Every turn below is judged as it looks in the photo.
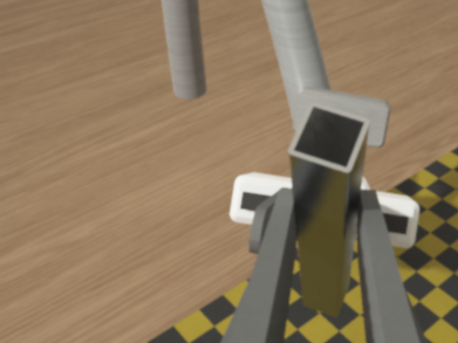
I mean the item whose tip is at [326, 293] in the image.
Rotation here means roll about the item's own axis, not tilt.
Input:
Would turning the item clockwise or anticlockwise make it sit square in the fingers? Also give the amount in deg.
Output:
19° anticlockwise
